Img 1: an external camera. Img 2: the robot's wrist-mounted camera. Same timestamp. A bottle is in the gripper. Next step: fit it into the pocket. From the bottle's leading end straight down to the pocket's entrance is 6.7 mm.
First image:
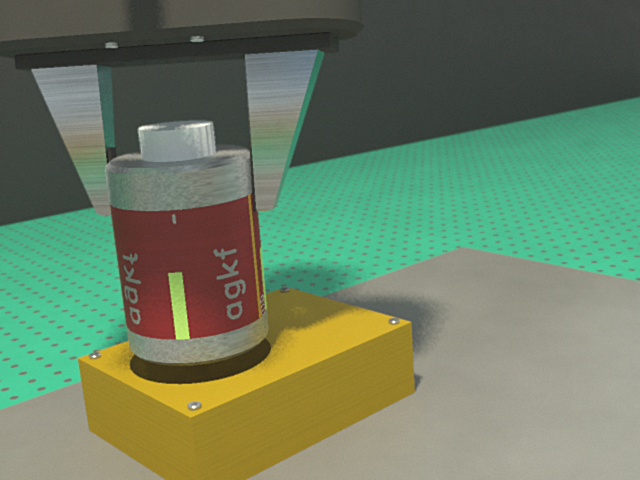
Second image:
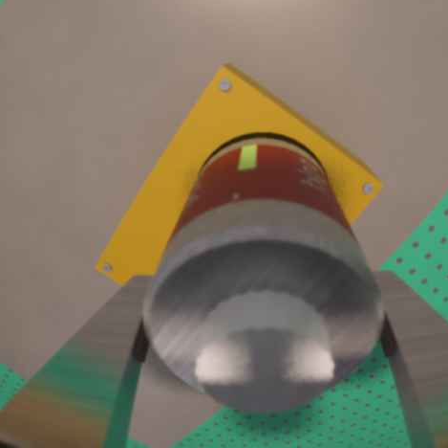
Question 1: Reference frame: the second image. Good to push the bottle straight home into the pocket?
Yes. It's lined up and straight, so guide it straight in.
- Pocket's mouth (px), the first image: [200, 354]
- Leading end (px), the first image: [199, 339]
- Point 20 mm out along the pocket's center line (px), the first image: [195, 310]
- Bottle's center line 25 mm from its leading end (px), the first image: [193, 283]
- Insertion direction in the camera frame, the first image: [0.07, 0.96, 0.26]
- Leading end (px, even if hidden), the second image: [262, 205]
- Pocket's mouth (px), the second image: [262, 199]
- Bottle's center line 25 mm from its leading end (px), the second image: [262, 233]
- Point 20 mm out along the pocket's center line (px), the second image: [263, 219]
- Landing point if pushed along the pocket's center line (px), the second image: [262, 199]
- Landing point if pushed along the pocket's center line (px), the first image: [201, 354]
